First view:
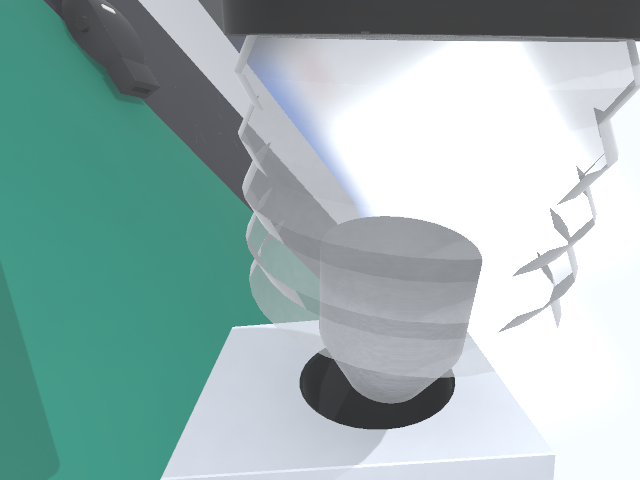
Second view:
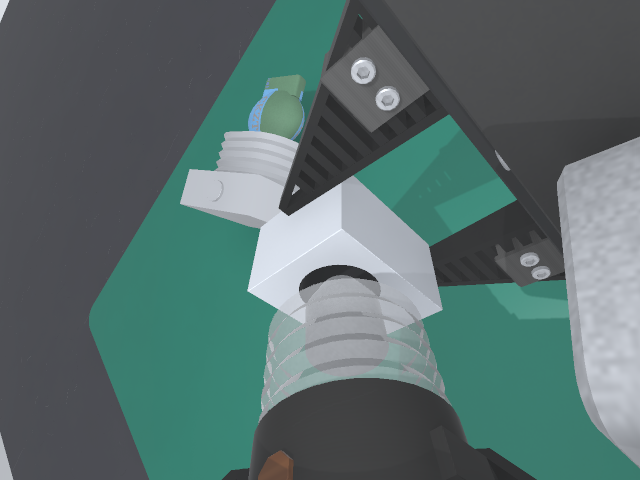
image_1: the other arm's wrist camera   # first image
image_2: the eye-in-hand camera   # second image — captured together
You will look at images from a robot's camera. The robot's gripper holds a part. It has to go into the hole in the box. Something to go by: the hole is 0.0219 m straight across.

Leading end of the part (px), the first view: [384, 371]
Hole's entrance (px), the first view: [375, 374]
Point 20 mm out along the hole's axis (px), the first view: [366, 246]
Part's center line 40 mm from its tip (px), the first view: [419, 73]
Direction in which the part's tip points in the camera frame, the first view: [-0.01, 0.90, 0.44]
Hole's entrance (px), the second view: [339, 291]
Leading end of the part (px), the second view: [340, 291]
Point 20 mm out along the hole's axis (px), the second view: [339, 357]
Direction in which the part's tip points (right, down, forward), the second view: [-0.03, -0.54, 0.84]
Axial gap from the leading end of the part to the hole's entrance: 1.4 mm
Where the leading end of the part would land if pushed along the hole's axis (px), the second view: [340, 287]
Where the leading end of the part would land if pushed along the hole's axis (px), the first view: [385, 380]

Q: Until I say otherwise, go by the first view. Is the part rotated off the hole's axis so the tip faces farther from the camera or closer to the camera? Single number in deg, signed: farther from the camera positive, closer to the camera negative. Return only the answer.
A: 10

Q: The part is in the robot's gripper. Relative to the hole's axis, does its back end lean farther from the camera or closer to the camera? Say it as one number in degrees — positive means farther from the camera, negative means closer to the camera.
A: -10

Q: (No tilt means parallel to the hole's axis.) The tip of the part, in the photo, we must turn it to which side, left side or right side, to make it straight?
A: right

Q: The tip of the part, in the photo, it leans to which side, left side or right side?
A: left

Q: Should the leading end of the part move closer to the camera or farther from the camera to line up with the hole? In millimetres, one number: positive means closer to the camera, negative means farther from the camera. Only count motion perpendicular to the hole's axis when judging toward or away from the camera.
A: -1.5

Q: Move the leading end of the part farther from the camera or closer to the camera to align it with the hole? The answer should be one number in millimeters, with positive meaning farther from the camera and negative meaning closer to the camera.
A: 1.5
